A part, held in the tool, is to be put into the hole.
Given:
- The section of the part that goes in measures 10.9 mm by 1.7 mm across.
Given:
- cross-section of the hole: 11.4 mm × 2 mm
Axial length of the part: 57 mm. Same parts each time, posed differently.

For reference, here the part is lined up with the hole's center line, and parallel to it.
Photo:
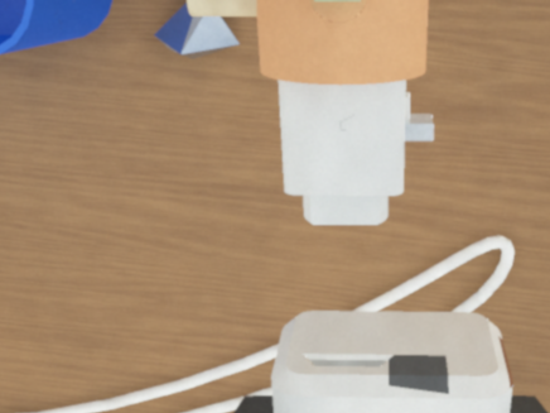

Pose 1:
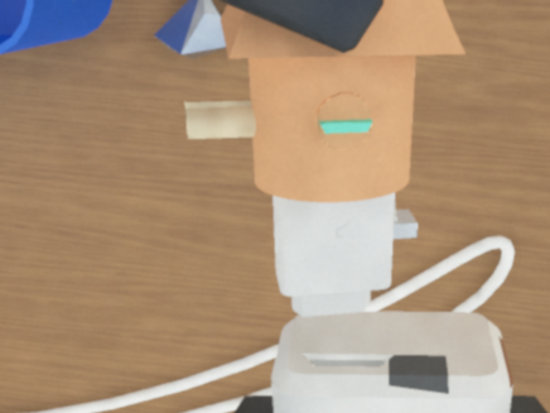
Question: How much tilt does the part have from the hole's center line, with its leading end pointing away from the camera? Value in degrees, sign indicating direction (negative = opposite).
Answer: +1

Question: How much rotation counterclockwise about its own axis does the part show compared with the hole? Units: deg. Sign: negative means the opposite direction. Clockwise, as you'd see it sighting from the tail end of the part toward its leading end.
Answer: +13

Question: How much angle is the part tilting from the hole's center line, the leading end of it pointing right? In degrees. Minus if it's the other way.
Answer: -1

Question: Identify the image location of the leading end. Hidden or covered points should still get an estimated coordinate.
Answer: [332, 311]

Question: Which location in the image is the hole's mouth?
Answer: [347, 360]

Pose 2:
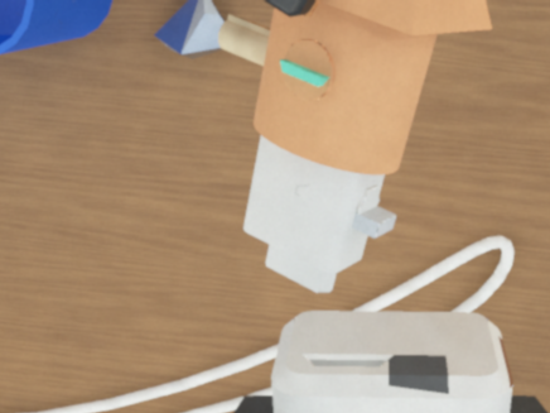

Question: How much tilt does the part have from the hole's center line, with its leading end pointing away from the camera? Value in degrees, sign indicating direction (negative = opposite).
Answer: +2

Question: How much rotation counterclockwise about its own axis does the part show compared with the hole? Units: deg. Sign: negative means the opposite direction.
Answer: -29

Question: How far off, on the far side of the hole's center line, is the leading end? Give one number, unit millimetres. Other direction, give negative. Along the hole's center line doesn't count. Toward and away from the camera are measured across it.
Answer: +0.6

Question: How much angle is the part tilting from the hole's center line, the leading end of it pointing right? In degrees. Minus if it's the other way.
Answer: -14

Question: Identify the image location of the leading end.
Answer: [294, 277]

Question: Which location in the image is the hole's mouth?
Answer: [347, 360]

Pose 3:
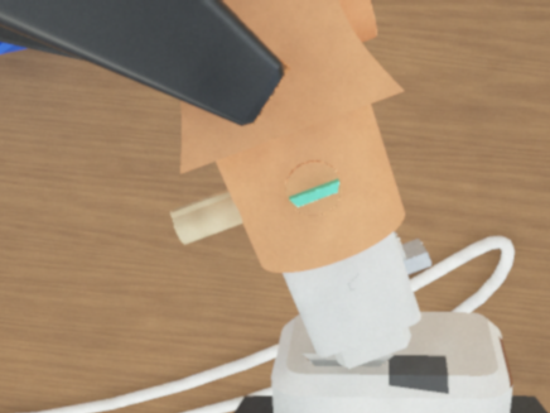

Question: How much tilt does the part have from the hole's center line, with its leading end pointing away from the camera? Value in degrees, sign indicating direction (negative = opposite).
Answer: +2

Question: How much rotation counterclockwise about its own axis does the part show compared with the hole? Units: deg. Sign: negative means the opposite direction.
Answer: +12

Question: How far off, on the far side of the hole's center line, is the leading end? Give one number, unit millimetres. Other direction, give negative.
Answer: -2.3

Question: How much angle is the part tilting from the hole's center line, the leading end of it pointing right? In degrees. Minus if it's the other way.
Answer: +17

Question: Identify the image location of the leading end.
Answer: [376, 354]

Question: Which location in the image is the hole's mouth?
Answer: [347, 360]

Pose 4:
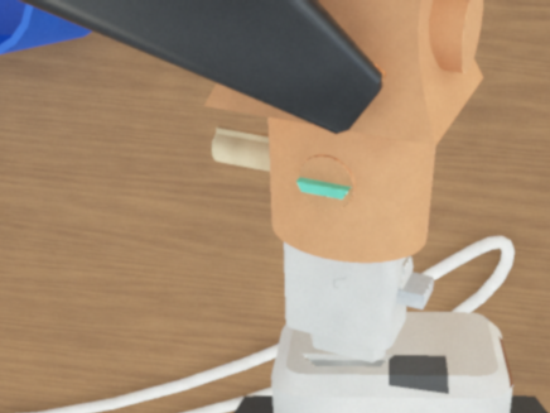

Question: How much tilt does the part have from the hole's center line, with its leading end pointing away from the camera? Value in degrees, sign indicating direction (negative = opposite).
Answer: +6

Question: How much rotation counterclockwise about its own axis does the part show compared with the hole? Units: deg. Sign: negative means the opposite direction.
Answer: -18

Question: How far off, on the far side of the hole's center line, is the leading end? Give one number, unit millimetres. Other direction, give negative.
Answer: -3.3

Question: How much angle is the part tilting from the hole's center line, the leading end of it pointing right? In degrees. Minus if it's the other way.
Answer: -2

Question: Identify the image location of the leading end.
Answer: [345, 351]

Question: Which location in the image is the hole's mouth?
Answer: [347, 360]

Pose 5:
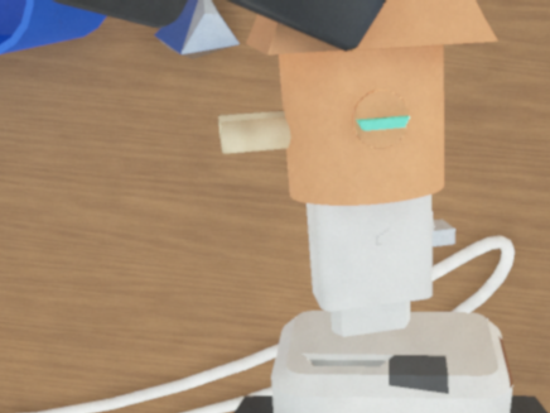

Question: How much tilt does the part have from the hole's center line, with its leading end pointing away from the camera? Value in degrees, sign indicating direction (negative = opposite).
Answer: -6

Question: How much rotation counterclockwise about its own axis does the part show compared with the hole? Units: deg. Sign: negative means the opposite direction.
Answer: +16

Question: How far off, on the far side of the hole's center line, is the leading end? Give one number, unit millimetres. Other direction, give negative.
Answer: -4.0

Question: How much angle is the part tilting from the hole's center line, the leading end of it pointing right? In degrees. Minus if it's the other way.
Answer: +2

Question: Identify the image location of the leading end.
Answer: [373, 329]

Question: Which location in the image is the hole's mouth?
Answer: [347, 360]

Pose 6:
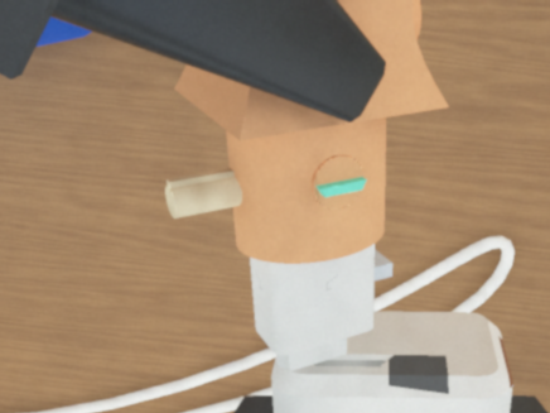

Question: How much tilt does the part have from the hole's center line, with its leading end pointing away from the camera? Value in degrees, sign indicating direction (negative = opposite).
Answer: +2

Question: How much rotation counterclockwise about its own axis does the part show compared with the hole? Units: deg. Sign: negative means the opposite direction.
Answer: +30

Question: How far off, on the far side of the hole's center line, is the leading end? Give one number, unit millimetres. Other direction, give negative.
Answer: -2.2

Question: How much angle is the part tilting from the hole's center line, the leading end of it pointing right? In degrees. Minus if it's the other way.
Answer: 0

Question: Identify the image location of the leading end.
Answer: [316, 359]

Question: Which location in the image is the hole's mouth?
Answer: [347, 360]

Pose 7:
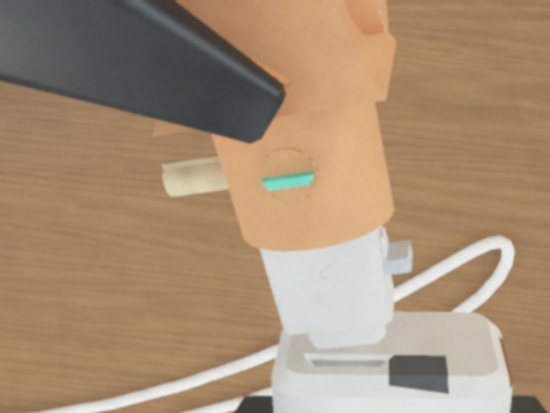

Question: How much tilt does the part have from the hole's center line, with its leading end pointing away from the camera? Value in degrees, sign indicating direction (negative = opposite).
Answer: +4

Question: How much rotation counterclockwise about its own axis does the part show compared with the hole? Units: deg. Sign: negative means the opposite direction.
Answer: -4

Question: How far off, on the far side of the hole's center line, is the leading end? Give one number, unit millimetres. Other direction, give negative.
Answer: -1.8

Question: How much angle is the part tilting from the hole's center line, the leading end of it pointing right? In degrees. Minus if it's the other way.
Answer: +11

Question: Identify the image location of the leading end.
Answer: [347, 342]

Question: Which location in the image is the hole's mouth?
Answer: [347, 360]
